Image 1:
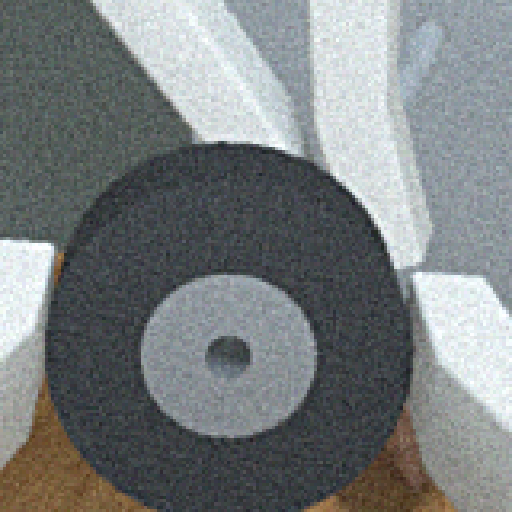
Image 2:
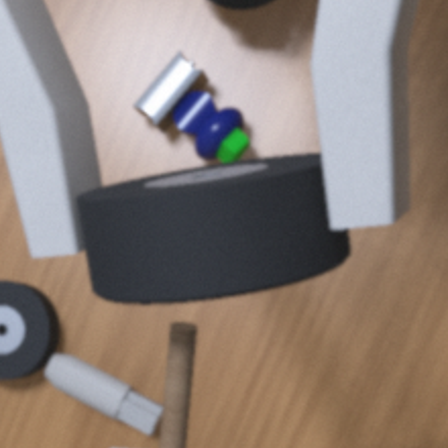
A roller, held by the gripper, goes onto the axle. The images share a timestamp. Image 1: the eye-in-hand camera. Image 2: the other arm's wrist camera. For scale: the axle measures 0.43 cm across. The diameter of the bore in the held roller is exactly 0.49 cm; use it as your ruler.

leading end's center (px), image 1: (226, 302)
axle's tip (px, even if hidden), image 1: (286, 283)
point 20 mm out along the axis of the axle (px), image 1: (249, 347)
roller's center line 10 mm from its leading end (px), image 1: (227, 337)
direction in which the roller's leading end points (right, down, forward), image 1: [0.02, -0.22, 0.98]
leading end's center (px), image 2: (220, 273)
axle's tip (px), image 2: (183, 326)
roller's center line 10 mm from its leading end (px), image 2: (210, 208)
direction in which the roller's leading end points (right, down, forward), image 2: [0.17, 0.97, 0.19]
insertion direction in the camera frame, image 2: [-0.07, 0.95, 0.29]
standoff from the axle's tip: 9.5 mm
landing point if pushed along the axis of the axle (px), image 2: (214, 332)
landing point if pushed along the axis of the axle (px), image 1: (245, 274)
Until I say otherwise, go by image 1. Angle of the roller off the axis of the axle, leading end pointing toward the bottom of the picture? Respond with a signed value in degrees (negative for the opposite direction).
0
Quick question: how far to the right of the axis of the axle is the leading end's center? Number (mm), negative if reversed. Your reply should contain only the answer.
-5.1
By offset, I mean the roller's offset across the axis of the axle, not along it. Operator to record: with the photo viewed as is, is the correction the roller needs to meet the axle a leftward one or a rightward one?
Rightward
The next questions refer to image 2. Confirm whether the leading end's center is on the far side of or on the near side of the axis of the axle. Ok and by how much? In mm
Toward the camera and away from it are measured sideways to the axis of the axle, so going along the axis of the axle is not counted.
1.9 mm to the near side
